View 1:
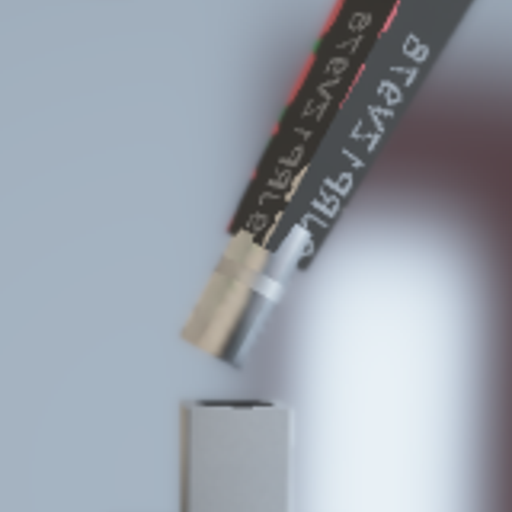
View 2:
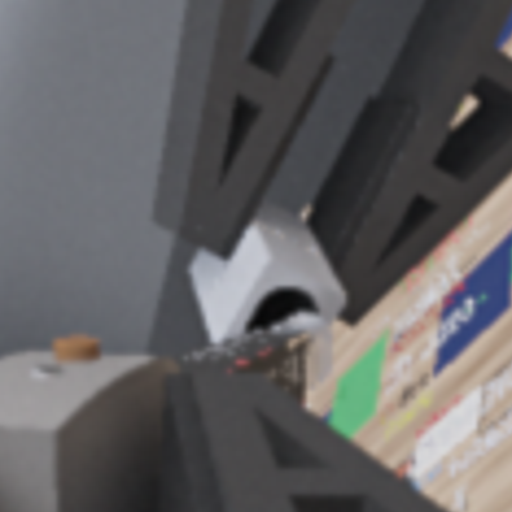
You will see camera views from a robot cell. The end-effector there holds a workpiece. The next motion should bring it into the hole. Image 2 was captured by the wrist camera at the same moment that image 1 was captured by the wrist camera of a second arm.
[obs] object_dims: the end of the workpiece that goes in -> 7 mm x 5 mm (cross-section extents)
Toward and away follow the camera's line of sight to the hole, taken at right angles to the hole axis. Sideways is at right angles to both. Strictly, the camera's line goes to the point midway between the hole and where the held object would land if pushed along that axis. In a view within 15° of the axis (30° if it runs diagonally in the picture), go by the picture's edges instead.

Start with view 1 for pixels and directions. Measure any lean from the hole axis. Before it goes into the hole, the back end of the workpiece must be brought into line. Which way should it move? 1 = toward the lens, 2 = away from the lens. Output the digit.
1

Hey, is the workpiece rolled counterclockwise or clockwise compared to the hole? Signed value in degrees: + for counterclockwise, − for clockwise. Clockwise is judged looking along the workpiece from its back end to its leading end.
31

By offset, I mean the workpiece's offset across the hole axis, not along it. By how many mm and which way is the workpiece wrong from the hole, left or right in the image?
2.2 mm left

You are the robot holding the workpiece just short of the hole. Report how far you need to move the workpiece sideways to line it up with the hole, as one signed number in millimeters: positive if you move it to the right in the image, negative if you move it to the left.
+2.2 mm

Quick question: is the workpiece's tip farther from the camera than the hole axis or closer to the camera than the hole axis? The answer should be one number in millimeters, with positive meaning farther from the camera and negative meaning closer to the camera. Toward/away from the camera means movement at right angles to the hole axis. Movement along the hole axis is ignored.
-0.3

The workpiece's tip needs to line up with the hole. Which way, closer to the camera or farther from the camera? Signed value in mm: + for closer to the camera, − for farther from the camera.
-0.3

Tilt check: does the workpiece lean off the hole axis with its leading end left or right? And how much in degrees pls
left, 28 degrees
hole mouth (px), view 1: [234, 403]
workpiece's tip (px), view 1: [209, 354]
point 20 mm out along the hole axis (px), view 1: [237, 166]
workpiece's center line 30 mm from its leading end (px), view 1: [375, 49]
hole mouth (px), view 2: [281, 325]
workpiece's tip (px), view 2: [308, 349]
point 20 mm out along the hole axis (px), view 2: [316, 411]
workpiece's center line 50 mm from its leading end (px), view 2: [120, 464]
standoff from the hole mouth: 4.1 mm
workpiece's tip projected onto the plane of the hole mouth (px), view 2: [301, 333]
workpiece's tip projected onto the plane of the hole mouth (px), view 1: [208, 403]

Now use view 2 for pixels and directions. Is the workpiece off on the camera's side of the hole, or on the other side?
the other side

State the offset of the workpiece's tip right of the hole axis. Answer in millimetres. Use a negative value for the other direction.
1.5

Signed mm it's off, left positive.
-1.5 mm
